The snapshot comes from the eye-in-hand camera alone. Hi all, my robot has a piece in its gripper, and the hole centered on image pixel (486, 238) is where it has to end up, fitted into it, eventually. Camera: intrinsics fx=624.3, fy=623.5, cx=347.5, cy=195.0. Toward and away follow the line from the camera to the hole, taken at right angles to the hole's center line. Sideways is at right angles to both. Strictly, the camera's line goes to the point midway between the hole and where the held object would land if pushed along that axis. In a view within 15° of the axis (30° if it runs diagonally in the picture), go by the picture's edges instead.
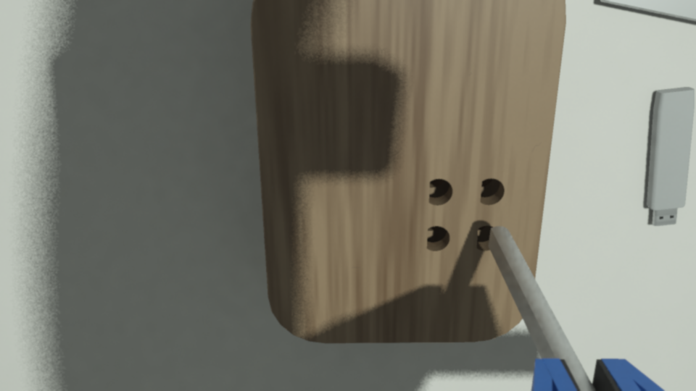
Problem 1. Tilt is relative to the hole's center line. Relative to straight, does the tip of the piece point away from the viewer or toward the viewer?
toward
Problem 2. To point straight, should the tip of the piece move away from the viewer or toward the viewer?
away
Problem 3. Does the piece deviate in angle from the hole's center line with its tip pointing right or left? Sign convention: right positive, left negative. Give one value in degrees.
0
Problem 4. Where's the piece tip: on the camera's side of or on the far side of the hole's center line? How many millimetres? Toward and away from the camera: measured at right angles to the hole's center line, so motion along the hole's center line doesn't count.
Camera's side, 5 mm
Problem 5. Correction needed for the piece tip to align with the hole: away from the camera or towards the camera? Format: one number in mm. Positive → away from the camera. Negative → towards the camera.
5
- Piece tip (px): (496,236)
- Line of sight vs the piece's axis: 38°
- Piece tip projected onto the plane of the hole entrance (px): (488,220)
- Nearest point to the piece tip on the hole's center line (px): (494,255)
